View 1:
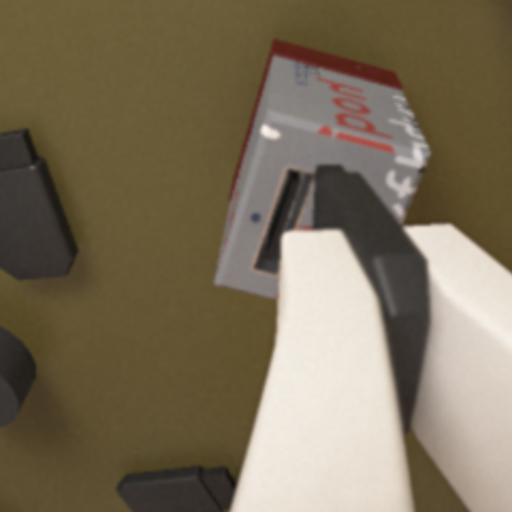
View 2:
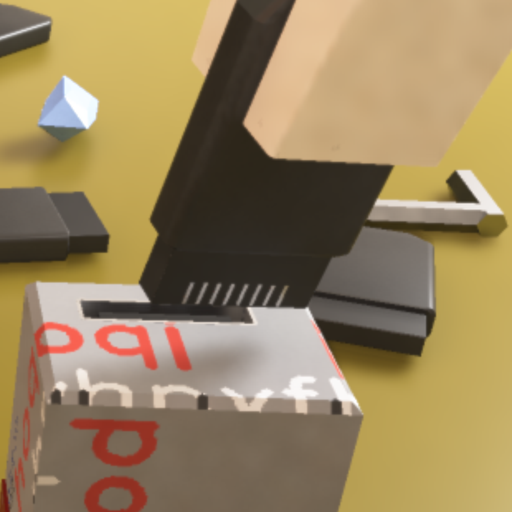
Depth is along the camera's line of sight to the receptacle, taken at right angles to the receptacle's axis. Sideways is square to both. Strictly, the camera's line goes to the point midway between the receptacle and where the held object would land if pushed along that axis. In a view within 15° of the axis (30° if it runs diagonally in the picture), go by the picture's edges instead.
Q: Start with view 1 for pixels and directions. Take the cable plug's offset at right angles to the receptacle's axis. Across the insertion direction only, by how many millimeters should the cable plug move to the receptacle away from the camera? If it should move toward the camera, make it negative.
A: +3.4 mm
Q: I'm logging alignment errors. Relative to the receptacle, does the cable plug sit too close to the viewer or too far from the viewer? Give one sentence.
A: It sits too close to the viewer.
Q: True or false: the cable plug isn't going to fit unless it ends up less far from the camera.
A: False
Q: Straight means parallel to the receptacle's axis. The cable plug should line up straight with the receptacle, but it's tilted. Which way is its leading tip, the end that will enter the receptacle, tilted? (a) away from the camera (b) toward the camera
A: a
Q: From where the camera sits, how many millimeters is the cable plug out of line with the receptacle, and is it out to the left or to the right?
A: 7.9 mm, to the right
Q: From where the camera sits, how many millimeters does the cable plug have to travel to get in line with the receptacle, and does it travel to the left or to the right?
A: 7.9 mm, to the left
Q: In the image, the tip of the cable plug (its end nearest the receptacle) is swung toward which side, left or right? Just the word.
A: left
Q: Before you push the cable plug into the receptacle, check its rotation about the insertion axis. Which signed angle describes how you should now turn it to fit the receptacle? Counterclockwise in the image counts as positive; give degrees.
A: -13.8°
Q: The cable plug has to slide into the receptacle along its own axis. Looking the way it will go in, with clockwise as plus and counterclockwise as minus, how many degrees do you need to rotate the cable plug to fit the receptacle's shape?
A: +13.8°
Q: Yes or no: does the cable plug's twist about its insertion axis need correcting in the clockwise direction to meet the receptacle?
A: Yes
